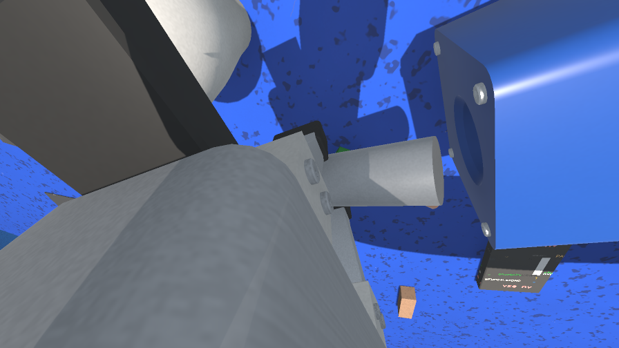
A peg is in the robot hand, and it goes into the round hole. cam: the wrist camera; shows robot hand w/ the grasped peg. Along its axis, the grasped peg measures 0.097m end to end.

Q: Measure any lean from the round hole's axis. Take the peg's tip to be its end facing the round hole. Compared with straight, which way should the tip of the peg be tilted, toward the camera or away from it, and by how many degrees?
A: Away from the camera, 11.2°
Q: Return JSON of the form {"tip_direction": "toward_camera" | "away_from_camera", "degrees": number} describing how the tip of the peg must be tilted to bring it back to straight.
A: {"tip_direction": "away_from_camera", "degrees": 11.2}
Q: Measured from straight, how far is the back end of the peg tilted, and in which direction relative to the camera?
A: 11.2°, away from the camera
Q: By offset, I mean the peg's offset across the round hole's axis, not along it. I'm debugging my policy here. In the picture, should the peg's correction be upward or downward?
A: Upward
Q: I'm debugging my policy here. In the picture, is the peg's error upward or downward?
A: Downward
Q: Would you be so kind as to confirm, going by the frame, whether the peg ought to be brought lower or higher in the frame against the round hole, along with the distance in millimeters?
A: Higher, 6.7 mm
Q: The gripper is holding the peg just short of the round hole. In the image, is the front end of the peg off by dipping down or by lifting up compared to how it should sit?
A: down
